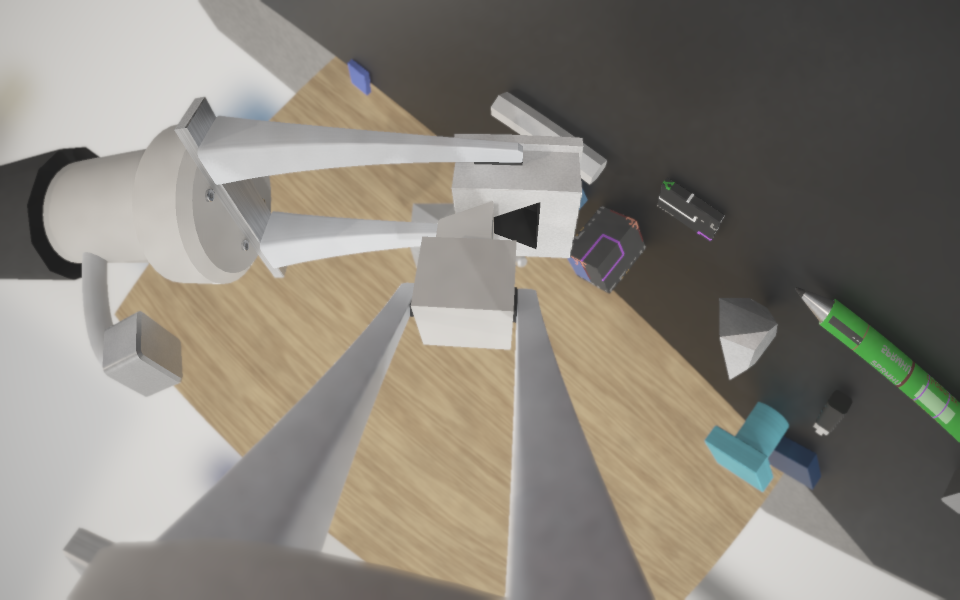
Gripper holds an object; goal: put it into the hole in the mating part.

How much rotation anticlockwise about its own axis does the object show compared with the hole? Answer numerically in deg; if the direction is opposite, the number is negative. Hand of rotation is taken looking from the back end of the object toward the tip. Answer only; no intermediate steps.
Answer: -1
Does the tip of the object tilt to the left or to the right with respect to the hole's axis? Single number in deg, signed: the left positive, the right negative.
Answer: 0
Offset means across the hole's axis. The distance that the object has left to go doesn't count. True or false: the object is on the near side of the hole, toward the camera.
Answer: True
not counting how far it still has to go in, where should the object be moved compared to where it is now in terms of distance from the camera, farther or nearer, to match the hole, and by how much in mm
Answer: farther, 2.2 mm
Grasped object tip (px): [475, 220]
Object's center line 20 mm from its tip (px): [470, 268]
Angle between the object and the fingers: 36 degrees
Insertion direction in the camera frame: [0.07, -0.88, 0.48]
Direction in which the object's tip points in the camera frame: [0.07, -0.88, 0.47]
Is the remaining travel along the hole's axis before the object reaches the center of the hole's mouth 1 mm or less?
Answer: Yes
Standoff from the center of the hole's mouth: 0.2 mm
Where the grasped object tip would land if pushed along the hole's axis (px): [475, 219]
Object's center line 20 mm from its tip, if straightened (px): [470, 268]
